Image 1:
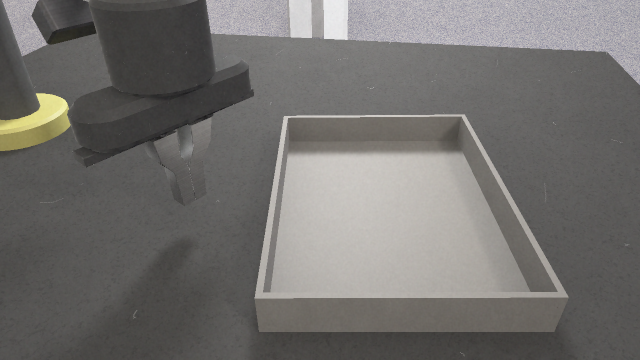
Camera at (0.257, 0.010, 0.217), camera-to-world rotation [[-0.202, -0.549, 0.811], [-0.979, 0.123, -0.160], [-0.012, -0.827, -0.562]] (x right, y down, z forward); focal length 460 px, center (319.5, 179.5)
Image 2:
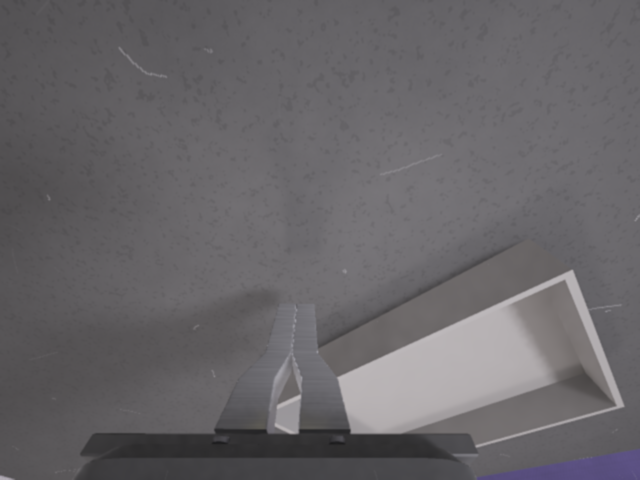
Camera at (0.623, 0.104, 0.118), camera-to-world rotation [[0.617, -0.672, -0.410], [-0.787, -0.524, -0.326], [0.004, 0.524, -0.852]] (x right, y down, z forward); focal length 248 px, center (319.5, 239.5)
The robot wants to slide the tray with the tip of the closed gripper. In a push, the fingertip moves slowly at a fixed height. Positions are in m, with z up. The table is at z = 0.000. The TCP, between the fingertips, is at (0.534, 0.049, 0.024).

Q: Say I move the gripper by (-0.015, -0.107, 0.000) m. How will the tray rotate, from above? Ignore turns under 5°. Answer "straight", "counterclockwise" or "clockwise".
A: straight
